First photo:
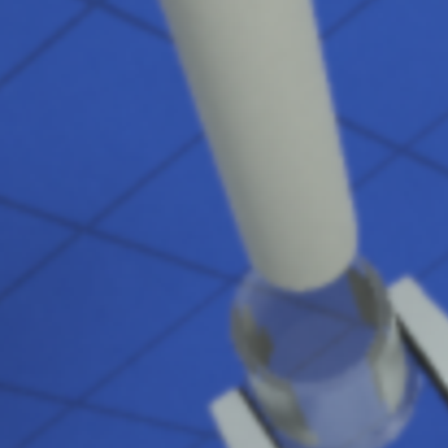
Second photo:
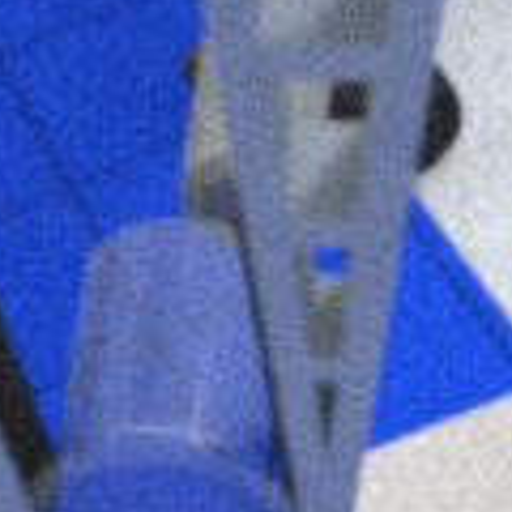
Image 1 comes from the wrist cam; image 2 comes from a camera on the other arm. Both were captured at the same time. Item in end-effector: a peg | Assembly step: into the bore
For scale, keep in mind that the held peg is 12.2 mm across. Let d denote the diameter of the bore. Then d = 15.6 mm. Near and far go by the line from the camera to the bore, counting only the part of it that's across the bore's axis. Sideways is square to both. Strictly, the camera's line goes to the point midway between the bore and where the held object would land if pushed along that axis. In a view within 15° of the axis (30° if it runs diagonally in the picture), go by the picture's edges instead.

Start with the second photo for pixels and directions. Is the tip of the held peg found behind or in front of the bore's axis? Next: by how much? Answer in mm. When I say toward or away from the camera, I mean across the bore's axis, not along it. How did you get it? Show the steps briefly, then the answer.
The second photo: tip at [246, 215], bore at [196, 293]
The first photo: tip at [302, 242], bore at [311, 317]
Let g be the gap along the axis, d the offset away from the second photo's camera, and s the offset to the right in the second photo
s ≈ 3.4 mm
In the second photo it looks 7.4 mm out along the axis: 0.77 g - 0.64 d + 0.01 s = 7.4
In the first photo it looks 8.0 mm out along the axis: 0.35 g + 0.85 d + 0.4 s = 8.0
Solving: g = 12.0 mm, d = 2.9 mm
=> Behind, 2.9 mm
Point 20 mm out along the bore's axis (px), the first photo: [288, 254]
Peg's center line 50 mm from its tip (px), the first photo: [246, 35]
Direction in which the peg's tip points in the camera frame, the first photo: [-0.02, 0.41, 0.91]
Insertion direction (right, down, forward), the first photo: [0.00, 0.41, 0.91]
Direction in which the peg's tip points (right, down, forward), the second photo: [-0.04, 0.87, -0.48]
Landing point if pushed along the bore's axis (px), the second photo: [234, 320]
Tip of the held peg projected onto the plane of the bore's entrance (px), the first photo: [315, 280]
